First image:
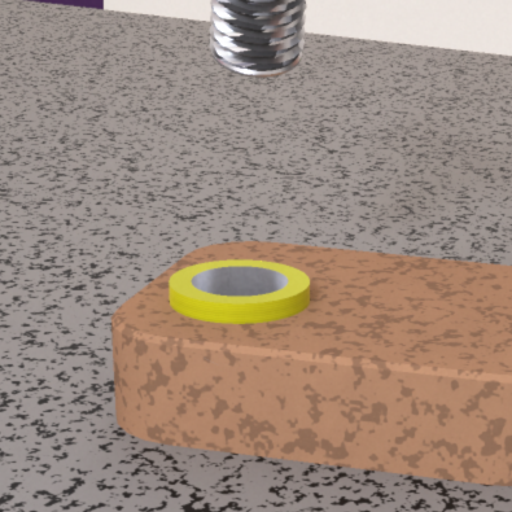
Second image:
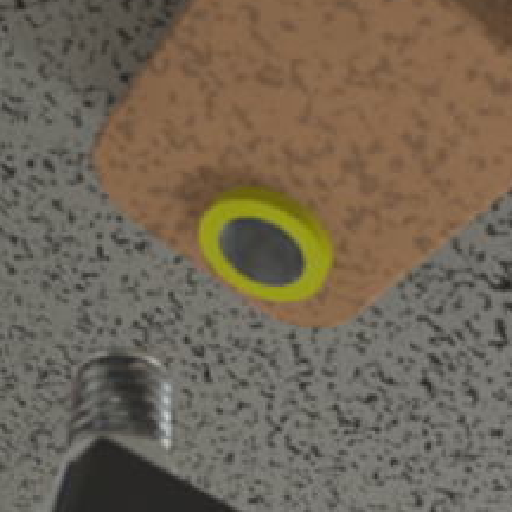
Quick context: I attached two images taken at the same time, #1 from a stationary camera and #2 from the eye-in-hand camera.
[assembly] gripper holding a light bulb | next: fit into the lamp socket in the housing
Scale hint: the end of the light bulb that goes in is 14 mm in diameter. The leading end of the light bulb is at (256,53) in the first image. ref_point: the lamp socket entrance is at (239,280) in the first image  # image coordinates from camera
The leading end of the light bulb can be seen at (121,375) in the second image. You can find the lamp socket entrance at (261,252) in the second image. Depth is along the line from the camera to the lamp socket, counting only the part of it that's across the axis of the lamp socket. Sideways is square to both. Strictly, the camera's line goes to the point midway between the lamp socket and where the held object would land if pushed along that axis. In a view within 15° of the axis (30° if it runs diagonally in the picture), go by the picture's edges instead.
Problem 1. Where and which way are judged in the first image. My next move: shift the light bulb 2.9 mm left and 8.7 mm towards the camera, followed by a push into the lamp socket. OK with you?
No. Swing the light bulb's tail end 2.6 deg left and 22.6 deg away from the camera, pivoting on its leading end. Then make that move, and guide it straight in.
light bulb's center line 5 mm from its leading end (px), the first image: (257,24)
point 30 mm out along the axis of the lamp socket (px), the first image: (236,81)
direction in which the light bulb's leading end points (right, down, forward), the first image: [-0.13, 0.71, 0.69]
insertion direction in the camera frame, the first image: [-0.04, 0.92, 0.38]
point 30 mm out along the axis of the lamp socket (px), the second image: (184,398)
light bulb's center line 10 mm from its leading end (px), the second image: (118,437)
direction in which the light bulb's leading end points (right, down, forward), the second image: [-0.16, -0.75, 0.65]
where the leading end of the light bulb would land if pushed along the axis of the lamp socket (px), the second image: (212,218)
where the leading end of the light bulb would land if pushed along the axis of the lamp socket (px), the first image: (258,263)

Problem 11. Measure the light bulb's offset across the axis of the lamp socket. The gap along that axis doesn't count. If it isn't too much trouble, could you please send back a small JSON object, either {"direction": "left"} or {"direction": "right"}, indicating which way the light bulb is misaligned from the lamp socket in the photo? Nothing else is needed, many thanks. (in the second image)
{"direction": "left"}

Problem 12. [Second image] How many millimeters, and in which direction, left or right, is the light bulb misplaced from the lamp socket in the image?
9.1 mm, left
